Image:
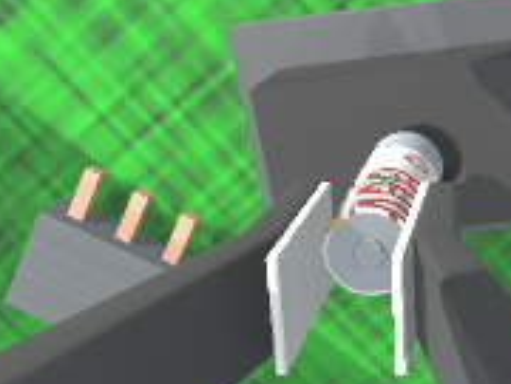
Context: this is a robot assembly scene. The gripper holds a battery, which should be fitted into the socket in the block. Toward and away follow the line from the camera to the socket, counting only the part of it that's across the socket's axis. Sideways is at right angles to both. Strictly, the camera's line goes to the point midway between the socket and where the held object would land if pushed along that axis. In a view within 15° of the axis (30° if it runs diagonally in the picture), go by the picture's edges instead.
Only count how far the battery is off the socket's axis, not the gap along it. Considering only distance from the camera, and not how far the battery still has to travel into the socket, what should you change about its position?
Move it farther from the camera
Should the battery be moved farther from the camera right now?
Yes
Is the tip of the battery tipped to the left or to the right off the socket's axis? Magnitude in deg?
0°
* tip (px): [406, 166]
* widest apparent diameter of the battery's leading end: 72 px
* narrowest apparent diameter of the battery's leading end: 68 px
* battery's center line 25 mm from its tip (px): [390, 203]
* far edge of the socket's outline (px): [411, 197]
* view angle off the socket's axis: 16°
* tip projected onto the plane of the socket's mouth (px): [412, 155]
